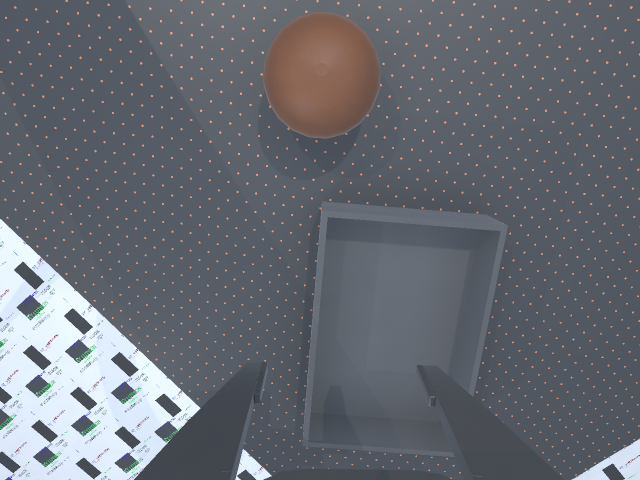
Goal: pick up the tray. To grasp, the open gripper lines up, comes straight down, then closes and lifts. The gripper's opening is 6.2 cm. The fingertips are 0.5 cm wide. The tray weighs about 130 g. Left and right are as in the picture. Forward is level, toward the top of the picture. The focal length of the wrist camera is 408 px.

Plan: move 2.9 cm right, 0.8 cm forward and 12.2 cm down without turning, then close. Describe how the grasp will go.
A finger hits the tray on the way in.

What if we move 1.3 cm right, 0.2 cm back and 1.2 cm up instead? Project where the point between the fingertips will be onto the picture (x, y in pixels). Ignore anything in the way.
[376, 388]

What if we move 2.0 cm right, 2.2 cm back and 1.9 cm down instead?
[382, 385]
